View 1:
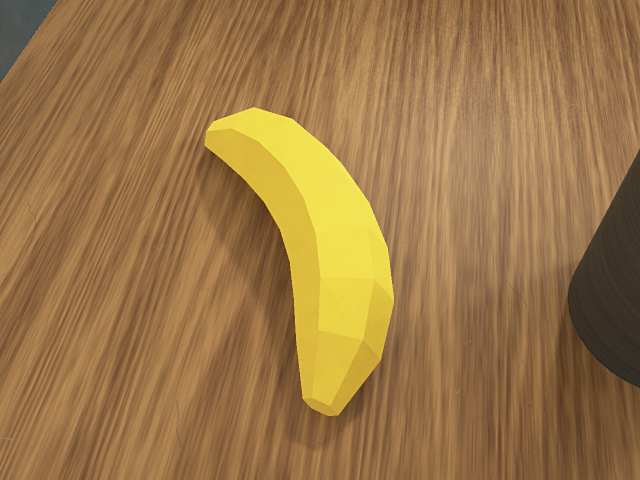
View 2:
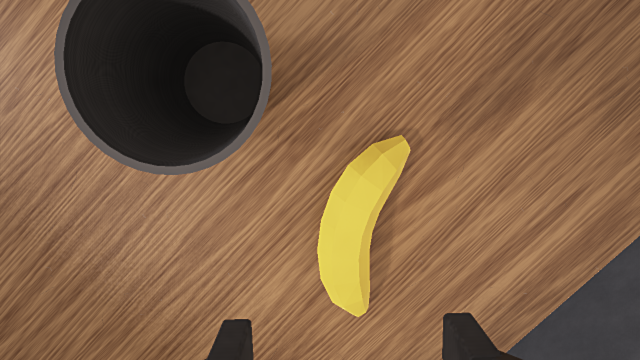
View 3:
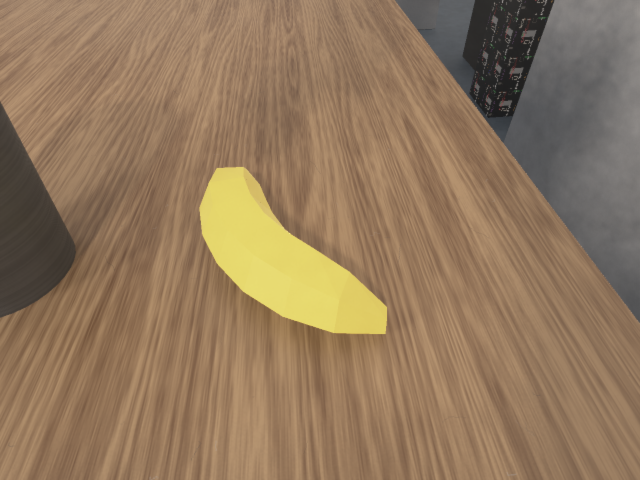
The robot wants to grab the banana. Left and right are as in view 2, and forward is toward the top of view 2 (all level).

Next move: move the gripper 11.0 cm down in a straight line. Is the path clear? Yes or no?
Yes
